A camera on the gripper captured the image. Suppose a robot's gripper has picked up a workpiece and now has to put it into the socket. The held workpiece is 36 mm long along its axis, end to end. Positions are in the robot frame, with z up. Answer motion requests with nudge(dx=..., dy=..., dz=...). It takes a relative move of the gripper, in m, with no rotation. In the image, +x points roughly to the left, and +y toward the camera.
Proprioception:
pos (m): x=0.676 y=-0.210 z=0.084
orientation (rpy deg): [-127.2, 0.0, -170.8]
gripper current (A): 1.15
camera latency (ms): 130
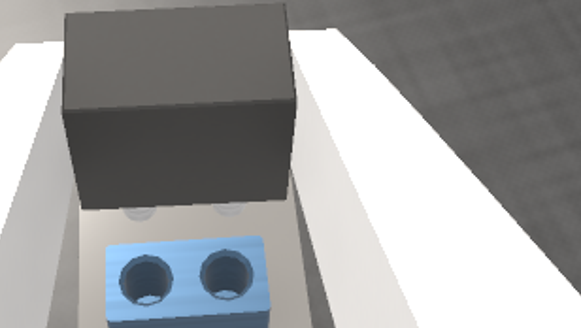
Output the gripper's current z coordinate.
0.084 m
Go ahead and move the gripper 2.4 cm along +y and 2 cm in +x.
nudge(dx=0.020, dy=0.024, dz=0.000)
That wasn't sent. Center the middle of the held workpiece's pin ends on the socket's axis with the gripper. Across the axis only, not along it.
nudge(dx=0.000, dy=0.000, dz=0.000)
